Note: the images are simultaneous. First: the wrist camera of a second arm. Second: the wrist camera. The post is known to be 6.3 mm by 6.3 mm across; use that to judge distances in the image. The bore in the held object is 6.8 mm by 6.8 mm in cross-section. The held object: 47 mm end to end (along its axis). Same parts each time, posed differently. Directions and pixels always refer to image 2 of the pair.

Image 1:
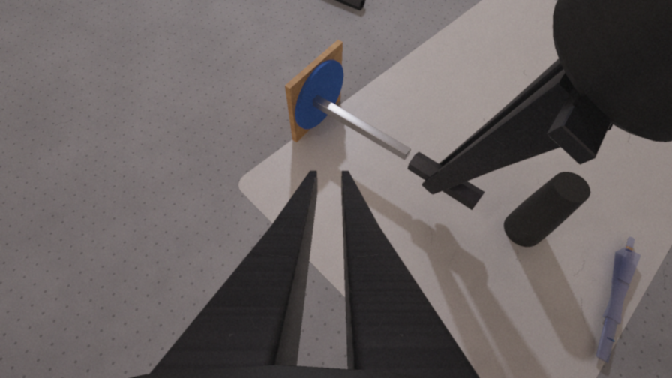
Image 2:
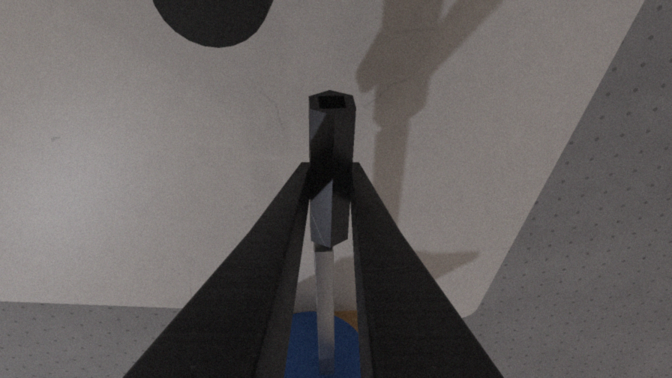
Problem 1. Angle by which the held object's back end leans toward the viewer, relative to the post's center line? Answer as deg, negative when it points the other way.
0

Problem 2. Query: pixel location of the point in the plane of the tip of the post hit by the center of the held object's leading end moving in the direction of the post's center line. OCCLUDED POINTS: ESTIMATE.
[328, 243]

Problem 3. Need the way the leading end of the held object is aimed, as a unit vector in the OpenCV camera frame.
[-0.03, 0.78, 0.63]

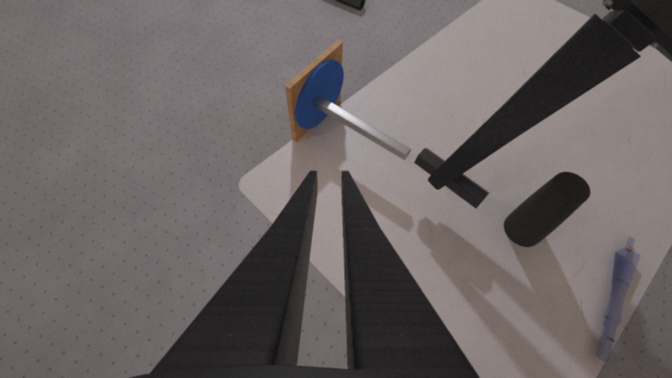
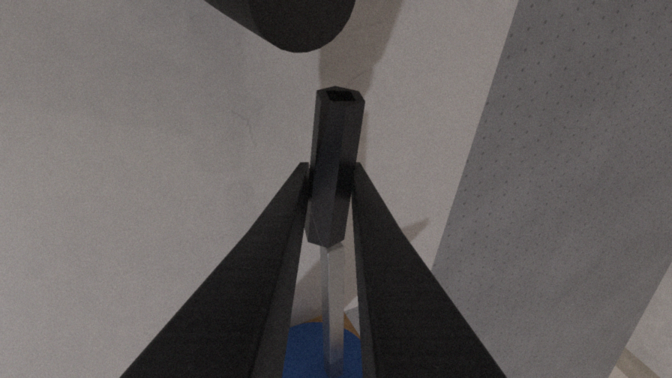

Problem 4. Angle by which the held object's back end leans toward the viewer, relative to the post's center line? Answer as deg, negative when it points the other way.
-3

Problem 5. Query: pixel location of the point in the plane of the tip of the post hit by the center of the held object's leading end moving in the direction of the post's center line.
[324, 250]

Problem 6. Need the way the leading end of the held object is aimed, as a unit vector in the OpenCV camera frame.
[-0.11, 0.83, 0.55]

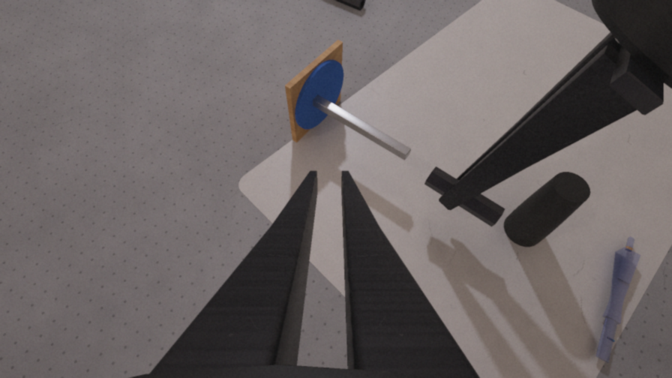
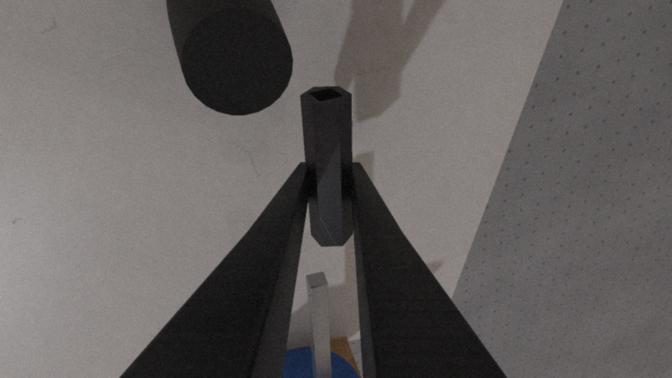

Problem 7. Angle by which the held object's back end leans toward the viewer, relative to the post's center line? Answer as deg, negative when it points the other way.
-2

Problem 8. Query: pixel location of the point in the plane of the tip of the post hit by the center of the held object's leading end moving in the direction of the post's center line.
[333, 277]

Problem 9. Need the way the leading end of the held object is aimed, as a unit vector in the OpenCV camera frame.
[0.03, 0.84, 0.55]

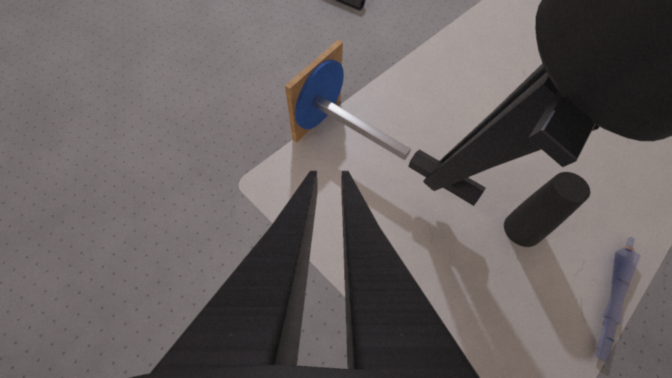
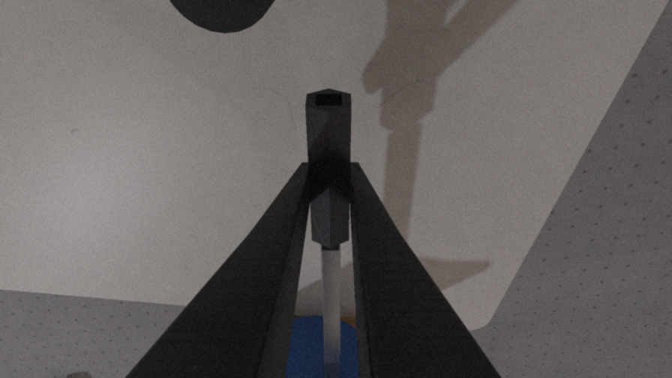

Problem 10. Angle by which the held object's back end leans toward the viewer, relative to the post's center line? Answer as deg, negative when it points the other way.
0

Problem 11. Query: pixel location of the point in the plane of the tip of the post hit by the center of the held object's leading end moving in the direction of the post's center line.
[330, 242]

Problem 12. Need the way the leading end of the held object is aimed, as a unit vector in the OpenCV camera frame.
[0.00, 0.80, 0.60]

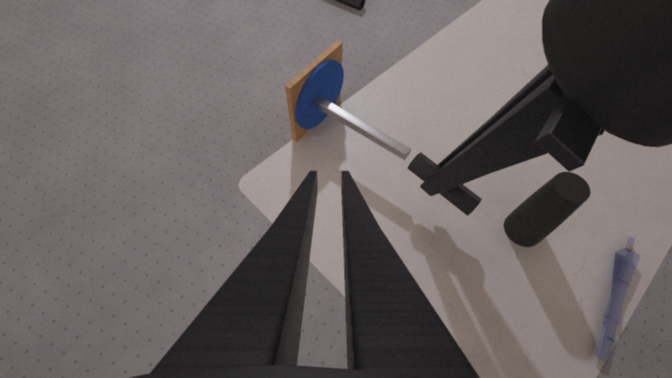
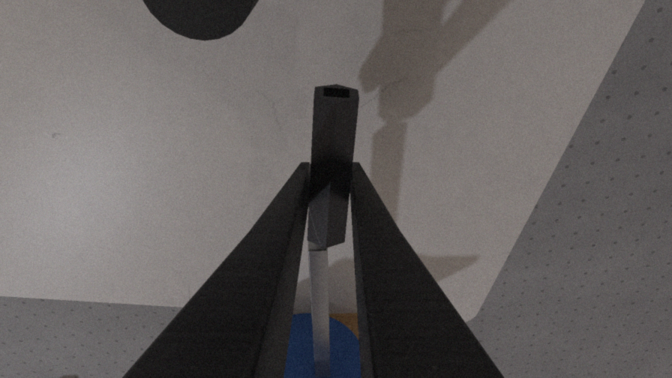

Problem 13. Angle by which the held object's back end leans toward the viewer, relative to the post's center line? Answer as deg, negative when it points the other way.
-6

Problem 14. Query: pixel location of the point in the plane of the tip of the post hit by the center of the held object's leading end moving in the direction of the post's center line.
[326, 247]

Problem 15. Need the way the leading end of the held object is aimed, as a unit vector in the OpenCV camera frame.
[-0.07, 0.85, 0.52]
